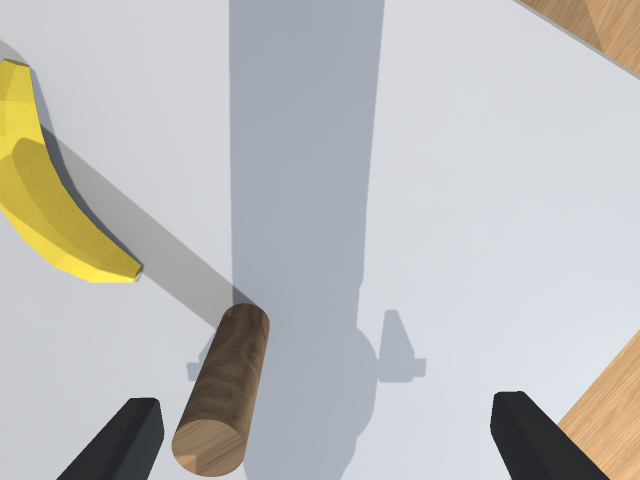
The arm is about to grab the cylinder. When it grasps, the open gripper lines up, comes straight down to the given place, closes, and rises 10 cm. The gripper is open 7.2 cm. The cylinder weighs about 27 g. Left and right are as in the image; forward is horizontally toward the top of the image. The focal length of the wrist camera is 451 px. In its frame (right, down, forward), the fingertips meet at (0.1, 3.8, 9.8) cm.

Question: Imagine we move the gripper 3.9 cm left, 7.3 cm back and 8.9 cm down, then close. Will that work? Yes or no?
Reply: No

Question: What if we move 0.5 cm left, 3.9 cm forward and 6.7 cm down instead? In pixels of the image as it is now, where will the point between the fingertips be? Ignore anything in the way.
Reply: (308, 174)

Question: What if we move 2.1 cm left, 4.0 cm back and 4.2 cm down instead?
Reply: (262, 422)
